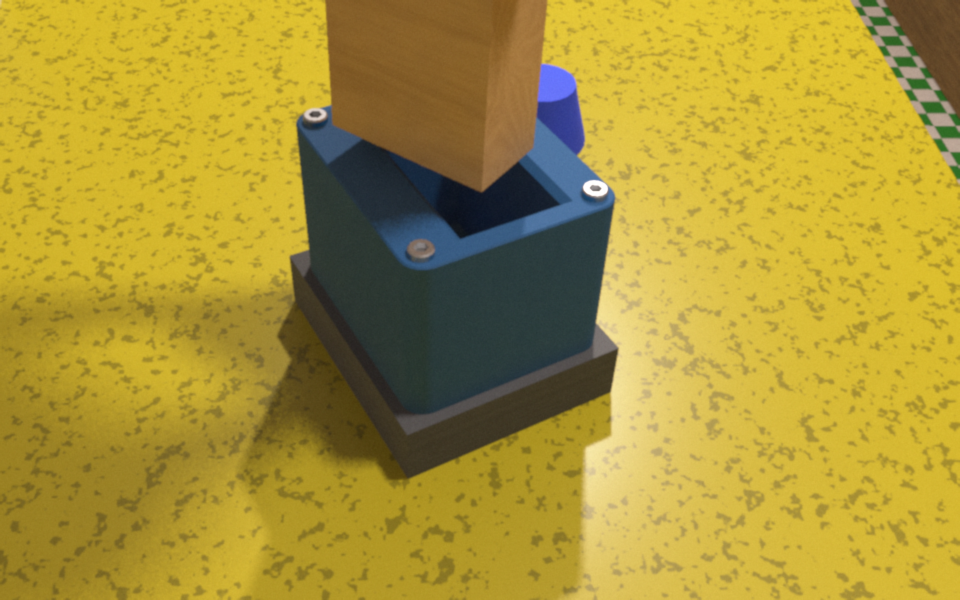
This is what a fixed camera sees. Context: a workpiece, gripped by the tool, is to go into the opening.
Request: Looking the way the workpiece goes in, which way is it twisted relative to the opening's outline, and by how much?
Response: Counterclockwise, 26°
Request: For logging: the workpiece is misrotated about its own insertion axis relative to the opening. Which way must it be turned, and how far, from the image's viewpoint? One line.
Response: clockwise 26 degrees
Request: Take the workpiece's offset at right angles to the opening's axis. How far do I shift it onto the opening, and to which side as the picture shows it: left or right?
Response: 7 mm to the right
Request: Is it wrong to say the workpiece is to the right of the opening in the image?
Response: Yes
